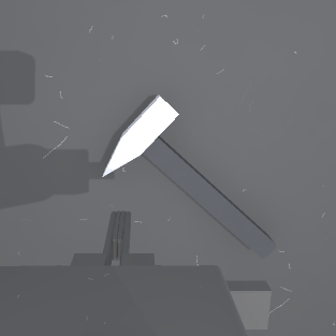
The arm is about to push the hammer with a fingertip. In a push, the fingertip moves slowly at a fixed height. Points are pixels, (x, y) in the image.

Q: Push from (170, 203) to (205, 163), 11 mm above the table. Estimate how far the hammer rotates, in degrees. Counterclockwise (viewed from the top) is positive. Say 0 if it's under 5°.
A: 30
